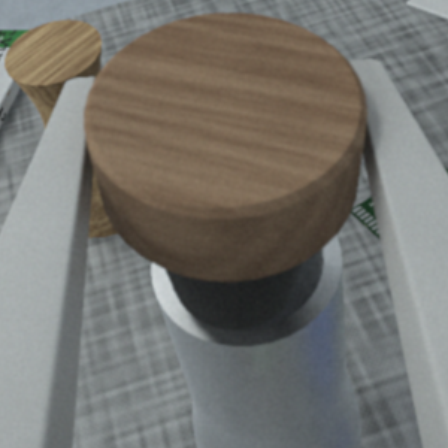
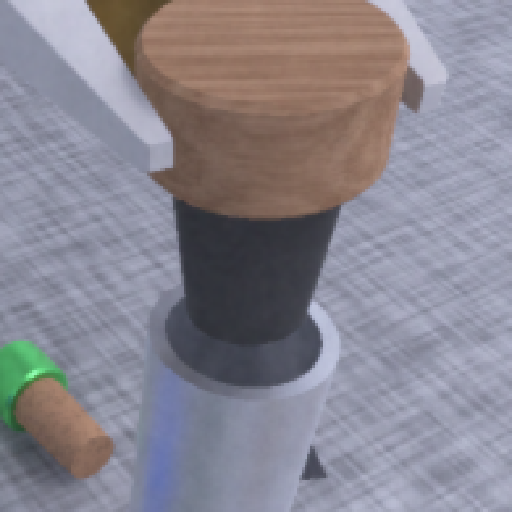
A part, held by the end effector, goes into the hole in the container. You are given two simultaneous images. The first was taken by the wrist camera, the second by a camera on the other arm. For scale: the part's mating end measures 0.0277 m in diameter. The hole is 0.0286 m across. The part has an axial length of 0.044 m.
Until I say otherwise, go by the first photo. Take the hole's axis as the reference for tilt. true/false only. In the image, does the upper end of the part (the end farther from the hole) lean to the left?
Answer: false
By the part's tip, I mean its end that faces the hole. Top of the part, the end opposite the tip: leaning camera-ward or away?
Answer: Camera-ward
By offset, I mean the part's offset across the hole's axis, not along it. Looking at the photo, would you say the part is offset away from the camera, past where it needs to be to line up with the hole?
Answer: No
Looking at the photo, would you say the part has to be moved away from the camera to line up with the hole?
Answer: Yes
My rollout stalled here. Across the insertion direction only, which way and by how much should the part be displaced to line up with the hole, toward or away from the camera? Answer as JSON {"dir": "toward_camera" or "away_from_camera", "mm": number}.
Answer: {"dir": "away_from_camera", "mm": 4.1}
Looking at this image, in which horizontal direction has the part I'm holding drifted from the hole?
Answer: To the left.
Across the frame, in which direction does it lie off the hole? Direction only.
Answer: left
